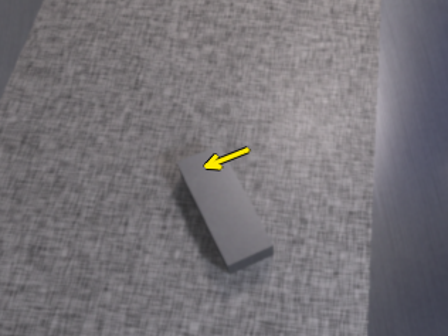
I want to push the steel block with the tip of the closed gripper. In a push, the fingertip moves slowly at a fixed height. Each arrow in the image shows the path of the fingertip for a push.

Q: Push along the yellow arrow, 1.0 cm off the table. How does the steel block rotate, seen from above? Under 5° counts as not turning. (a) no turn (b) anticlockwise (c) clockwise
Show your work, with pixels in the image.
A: The push goes from (247, 150) to (207, 166).
In the image, it goes mostly left.
The center of mass is at (224, 208).
The push's line passes above the center of mass.
Pushing left, above the center of mass, turns it counterclockwise.
Answer: b
